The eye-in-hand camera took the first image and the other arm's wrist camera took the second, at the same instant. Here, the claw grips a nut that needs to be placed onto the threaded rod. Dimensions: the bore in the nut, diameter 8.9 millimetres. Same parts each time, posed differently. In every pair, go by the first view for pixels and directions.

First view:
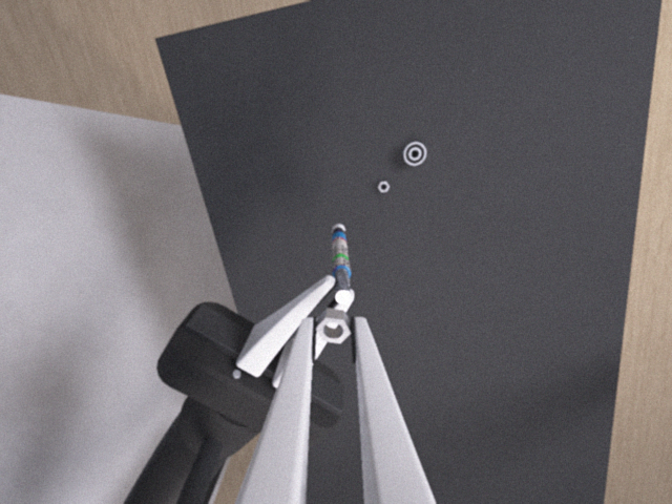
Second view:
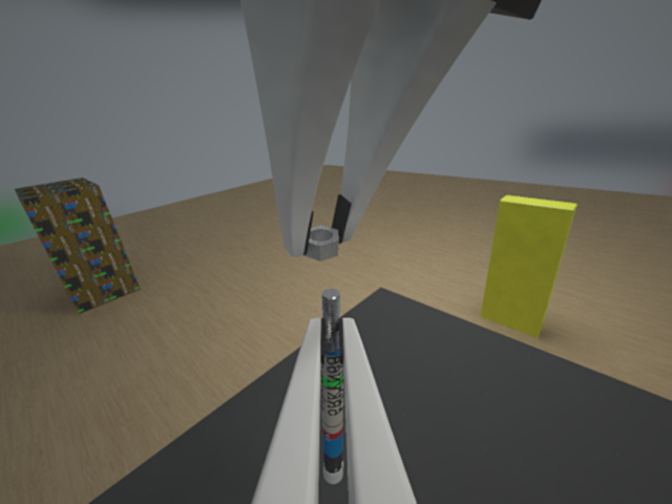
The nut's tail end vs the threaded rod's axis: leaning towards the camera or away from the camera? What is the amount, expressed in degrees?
7 degrees away

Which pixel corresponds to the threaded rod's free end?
[343, 297]

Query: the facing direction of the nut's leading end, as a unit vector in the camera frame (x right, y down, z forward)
[0.07, -0.45, 0.89]

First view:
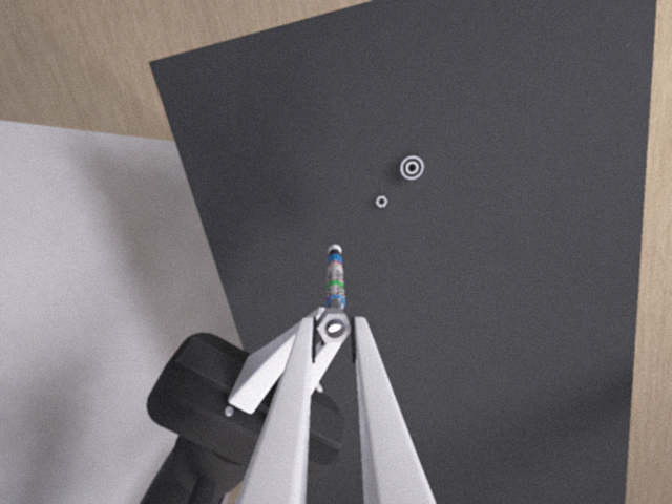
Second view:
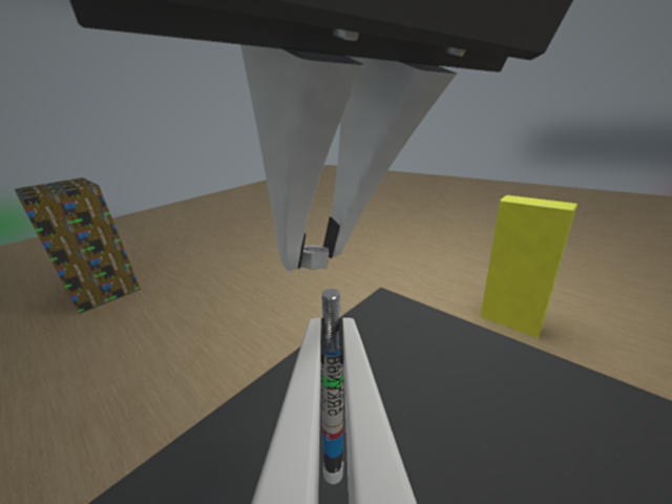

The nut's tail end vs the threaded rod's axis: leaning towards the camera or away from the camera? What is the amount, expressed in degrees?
7 degrees towards

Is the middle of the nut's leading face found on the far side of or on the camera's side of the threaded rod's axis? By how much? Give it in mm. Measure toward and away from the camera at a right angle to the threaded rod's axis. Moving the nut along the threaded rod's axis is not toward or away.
11.1 mm to the camera's side

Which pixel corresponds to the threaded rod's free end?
[336, 332]

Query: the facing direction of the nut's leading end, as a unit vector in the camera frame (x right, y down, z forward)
[-0.17, -0.19, 0.97]
